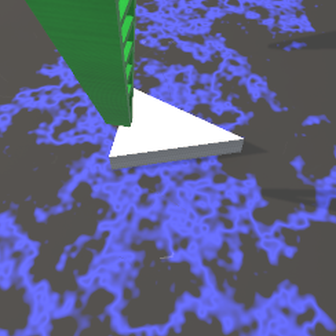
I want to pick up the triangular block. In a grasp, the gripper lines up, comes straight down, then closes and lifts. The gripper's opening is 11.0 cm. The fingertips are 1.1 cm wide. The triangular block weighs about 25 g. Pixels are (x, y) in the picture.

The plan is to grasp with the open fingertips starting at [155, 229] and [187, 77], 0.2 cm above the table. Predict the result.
It's held firmly, and lifts cleanly.
